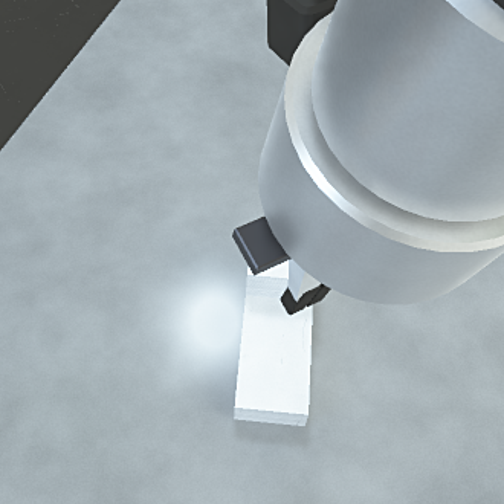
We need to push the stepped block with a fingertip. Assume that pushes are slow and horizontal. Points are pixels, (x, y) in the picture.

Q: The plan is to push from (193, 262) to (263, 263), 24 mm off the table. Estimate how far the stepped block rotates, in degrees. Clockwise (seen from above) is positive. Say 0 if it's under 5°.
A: 19
